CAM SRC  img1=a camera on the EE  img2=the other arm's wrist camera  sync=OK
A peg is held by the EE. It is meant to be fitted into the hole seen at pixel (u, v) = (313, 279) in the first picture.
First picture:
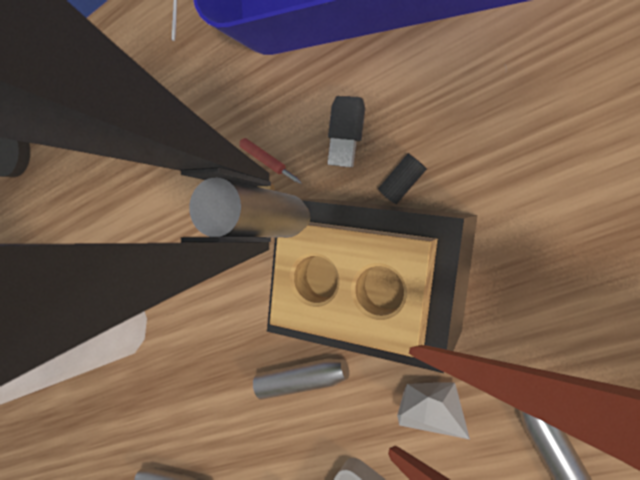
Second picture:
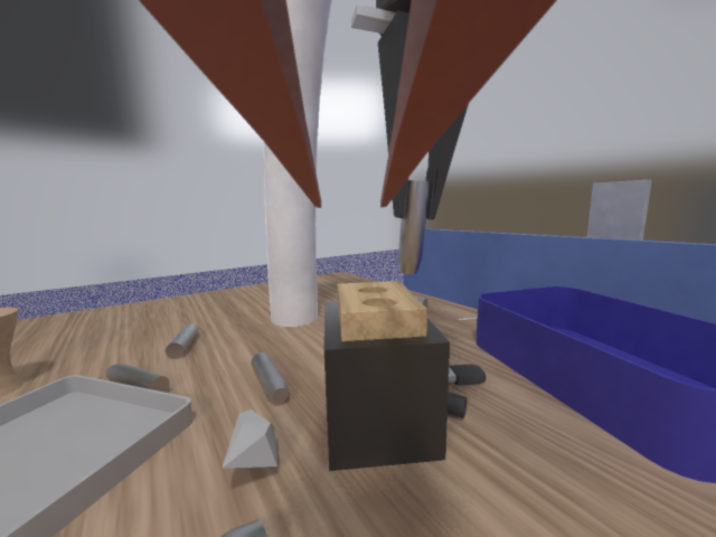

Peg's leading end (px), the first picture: (297,217)
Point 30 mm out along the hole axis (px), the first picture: (286,290)
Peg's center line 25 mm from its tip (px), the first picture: (274,214)
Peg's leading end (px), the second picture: (408,272)
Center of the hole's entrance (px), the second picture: (372,288)
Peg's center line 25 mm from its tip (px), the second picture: (411,241)
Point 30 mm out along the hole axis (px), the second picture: (372,250)
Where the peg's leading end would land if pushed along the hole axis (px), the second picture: (408,284)
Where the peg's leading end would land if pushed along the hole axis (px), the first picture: (306,216)
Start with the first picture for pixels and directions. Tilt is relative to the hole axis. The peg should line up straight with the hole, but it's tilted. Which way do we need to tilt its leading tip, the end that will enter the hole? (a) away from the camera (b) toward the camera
b
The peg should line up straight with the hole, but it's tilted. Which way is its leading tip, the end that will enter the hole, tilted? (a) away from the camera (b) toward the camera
a
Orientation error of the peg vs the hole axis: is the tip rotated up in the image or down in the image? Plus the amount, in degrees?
3 deg down
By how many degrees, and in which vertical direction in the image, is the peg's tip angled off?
3° down
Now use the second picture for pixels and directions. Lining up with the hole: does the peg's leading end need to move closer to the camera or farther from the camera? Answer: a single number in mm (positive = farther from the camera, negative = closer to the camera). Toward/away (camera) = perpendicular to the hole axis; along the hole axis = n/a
-13.2
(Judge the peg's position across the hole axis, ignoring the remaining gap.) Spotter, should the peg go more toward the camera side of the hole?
Yes
